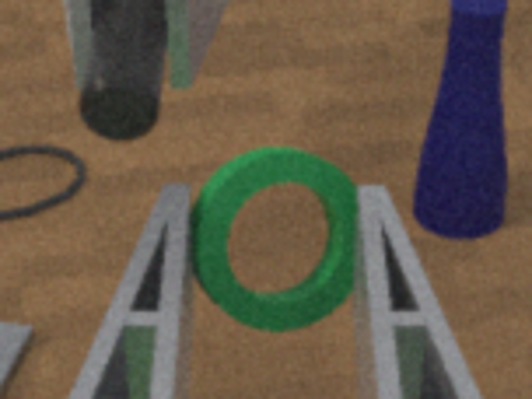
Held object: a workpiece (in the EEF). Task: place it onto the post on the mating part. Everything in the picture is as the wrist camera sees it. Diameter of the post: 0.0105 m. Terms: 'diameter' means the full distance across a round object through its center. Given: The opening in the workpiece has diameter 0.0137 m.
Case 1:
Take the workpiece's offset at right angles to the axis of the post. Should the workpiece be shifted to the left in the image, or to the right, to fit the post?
It should be shifted to the left.

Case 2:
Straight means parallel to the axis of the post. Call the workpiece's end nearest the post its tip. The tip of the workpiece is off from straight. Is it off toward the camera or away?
away

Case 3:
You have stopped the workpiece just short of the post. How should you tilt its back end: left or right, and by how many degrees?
Left, 16.6°

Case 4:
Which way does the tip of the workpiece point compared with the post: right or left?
Left

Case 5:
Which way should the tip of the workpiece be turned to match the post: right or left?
Right
